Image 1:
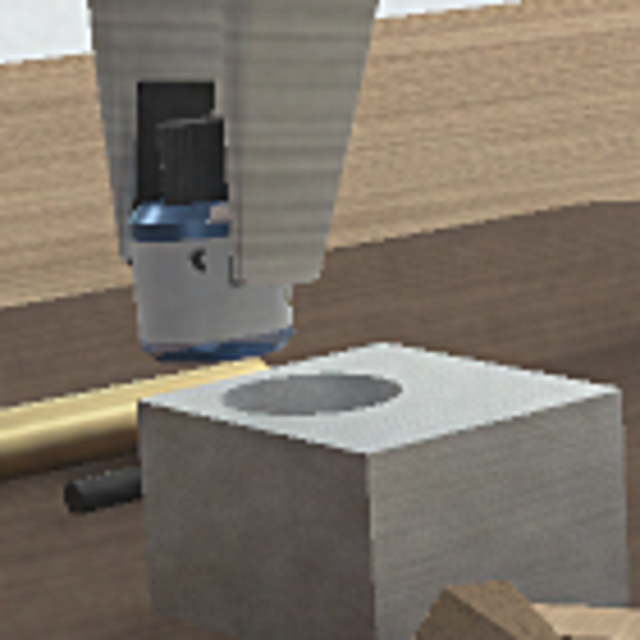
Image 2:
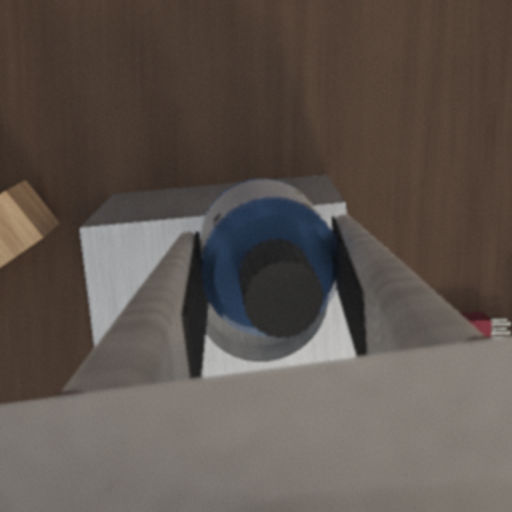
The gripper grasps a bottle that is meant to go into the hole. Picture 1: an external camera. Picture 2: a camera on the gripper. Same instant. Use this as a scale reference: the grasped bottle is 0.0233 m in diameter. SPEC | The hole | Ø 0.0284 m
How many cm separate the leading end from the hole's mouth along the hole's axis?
0.95 cm

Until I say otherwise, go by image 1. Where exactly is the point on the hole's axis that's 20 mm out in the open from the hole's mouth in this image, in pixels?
(304, 267)

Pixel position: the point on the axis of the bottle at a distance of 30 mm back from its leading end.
(198, 157)

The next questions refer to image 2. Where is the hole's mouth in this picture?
(263, 299)

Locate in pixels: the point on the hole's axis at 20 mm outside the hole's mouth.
(265, 339)

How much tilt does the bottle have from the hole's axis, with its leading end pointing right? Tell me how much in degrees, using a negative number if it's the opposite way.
-4.7

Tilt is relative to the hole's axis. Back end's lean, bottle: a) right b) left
a

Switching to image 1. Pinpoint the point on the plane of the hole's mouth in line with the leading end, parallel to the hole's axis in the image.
(222, 414)

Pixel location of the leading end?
(218, 353)

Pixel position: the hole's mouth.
(311, 394)

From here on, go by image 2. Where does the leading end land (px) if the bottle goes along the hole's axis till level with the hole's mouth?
(259, 222)

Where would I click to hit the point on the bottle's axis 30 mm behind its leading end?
(279, 287)

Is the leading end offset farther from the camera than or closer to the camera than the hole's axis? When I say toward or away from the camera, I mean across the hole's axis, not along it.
Closer

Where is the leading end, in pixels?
(260, 234)
